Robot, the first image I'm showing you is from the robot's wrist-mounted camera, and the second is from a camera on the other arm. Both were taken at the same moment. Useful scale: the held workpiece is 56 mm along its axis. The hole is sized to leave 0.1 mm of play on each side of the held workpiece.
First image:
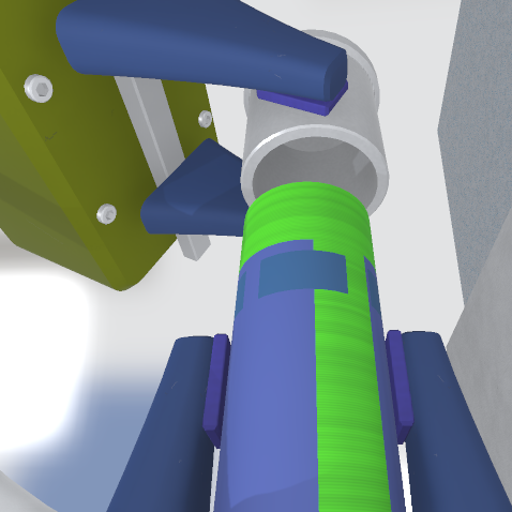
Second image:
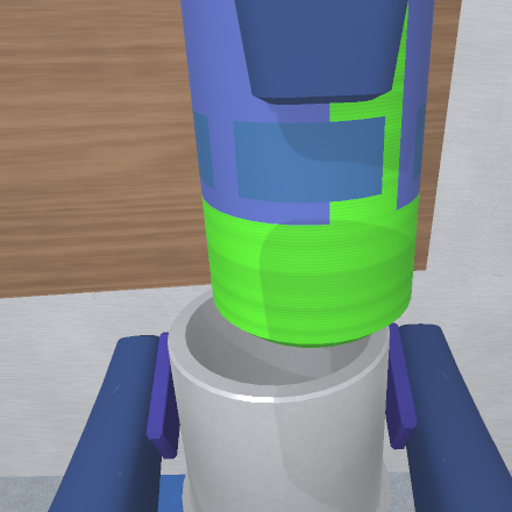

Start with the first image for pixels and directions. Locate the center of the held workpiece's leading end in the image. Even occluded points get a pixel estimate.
[307, 220]
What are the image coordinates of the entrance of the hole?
[315, 188]
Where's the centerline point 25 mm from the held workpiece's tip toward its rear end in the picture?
[308, 329]
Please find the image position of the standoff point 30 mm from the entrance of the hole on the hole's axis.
[320, 316]
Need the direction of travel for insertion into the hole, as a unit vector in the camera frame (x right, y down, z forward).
[-0.03, -0.78, 0.62]
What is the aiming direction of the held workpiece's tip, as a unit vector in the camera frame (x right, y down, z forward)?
[-0.02, -0.78, 0.62]
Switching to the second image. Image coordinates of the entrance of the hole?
[278, 322]
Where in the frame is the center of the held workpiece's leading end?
[311, 297]
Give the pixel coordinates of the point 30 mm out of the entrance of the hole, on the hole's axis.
[267, 99]
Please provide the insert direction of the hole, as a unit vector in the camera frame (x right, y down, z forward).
[0.04, 0.92, 0.40]
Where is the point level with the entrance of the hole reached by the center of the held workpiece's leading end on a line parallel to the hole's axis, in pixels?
[311, 329]
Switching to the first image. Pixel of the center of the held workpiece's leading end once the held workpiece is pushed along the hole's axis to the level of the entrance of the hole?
[306, 204]
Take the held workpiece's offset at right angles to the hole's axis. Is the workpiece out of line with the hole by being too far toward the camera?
No
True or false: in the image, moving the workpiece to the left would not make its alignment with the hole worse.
False
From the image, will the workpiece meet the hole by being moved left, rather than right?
No
